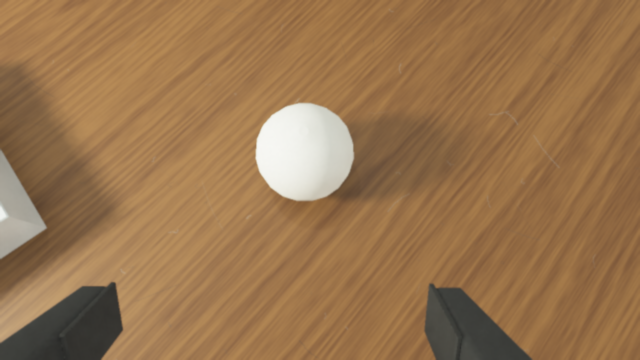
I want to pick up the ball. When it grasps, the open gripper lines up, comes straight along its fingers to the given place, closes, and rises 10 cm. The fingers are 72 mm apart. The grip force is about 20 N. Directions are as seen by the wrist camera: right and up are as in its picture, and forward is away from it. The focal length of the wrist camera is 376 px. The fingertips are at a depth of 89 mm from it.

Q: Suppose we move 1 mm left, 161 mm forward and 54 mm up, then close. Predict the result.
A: It's held firmly, and lifts cleanly.

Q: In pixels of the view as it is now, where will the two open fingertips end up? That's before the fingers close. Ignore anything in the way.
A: [247, 142] and [356, 143]

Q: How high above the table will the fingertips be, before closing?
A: 44 mm

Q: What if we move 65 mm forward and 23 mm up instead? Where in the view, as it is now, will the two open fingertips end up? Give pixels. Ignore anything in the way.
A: [204, 195] and [381, 196]

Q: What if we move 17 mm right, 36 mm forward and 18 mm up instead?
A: [228, 215] and [445, 216]
